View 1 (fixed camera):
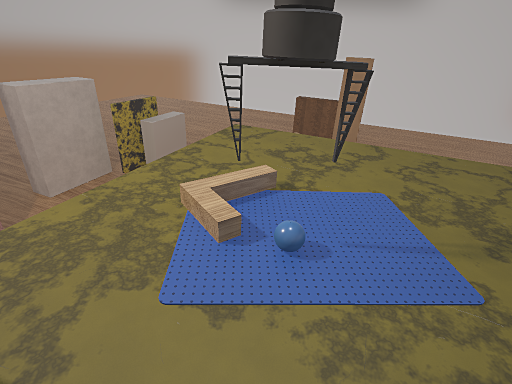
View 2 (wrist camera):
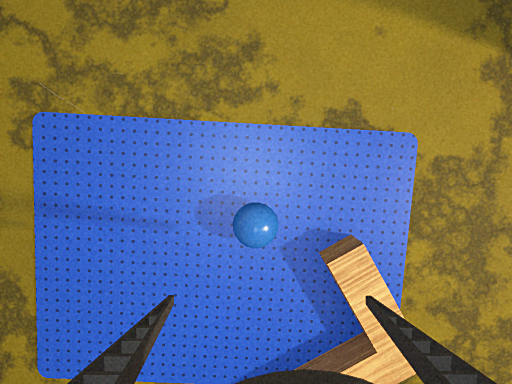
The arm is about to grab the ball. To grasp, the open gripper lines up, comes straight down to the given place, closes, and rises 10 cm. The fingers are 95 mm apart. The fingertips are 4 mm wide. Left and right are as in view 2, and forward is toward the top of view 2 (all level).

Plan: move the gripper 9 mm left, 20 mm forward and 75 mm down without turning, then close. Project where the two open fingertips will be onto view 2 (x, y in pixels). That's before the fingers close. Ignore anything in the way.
(186, 226) and (317, 227)

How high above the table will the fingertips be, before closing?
20 mm

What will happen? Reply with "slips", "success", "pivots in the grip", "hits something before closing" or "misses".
success

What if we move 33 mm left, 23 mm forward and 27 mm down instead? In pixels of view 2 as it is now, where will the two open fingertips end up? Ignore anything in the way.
(127, 239) and (293, 240)

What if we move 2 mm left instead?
(170, 299) and (362, 299)
